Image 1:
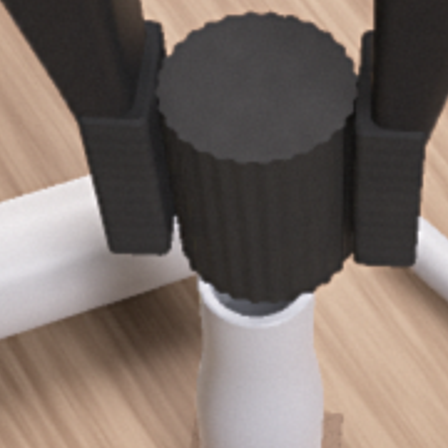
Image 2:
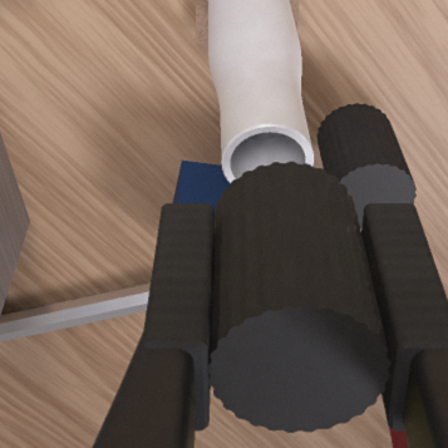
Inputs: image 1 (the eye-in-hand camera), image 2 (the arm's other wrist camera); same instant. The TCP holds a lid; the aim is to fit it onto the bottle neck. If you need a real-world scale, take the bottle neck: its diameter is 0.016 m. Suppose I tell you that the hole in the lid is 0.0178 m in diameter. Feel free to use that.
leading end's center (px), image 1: (267, 231)
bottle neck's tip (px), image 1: (256, 276)
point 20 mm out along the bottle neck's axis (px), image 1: (253, 182)
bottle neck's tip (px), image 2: (267, 162)
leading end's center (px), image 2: (285, 218)
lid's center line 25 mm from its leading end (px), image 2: (298, 368)
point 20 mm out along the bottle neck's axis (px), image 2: (279, 256)
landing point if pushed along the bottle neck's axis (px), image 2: (277, 167)
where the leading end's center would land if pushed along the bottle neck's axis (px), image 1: (268, 283)

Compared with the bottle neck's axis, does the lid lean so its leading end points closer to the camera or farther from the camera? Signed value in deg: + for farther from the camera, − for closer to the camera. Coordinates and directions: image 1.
-2

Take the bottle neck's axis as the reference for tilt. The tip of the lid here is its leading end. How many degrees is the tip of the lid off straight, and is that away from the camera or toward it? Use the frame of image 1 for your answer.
2°, toward the camera

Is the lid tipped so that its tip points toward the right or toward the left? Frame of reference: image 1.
Its tip points toward the right.

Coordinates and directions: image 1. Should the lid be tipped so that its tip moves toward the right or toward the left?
Its tip should move toward the left.

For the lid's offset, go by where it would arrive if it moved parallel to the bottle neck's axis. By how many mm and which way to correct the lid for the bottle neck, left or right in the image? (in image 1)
2 mm left

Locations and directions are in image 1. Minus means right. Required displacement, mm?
2 mm

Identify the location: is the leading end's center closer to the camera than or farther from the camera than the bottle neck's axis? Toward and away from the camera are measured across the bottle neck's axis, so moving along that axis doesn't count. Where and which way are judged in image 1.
closer

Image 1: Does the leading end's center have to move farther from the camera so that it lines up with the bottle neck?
yes
